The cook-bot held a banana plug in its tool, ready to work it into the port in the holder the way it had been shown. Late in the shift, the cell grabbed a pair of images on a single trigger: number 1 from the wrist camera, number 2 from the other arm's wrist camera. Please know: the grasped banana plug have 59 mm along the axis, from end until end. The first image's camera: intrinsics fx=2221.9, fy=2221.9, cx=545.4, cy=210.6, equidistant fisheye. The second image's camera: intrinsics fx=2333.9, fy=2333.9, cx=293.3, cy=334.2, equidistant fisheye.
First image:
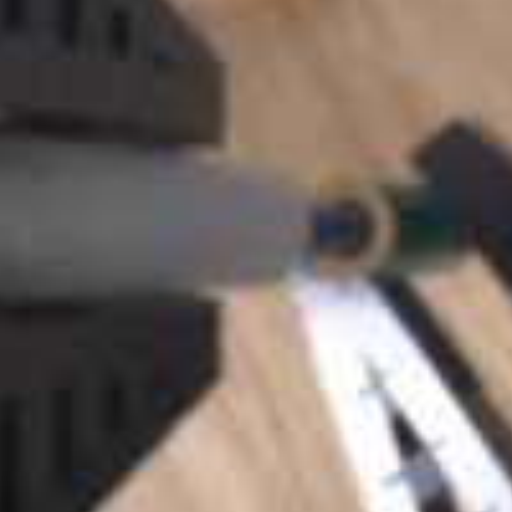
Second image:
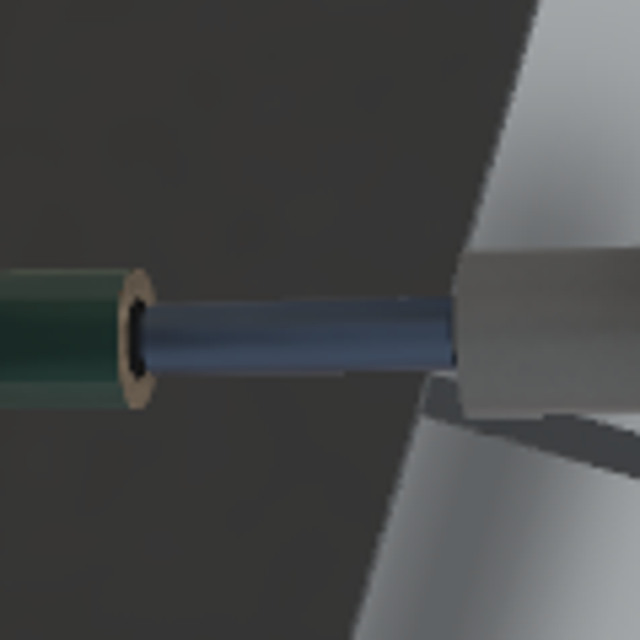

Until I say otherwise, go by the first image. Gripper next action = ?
It's lined up and straight, so push it straight in.
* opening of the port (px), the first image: (344, 229)
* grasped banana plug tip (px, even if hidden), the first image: (344, 229)
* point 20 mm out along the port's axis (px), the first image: (246, 227)
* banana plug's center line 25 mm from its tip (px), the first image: (207, 224)
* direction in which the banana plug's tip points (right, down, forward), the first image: [0.27, 0.02, 0.96]
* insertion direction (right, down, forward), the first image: [0.24, 0.01, 0.97]
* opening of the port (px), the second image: (137, 339)
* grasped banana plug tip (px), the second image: (141, 339)
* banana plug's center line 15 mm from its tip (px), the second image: (410, 334)
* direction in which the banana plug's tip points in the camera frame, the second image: [-0.98, 0.02, 0.20]
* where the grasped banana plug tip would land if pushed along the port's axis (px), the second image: (137, 339)
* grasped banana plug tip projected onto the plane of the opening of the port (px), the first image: (344, 229)
